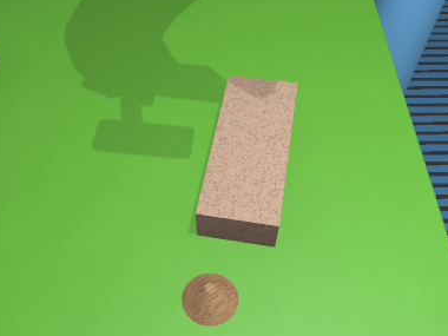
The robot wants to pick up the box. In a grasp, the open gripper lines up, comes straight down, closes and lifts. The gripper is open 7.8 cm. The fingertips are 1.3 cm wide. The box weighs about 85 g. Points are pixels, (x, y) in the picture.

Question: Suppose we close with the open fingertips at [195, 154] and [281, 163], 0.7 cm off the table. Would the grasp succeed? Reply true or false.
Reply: false
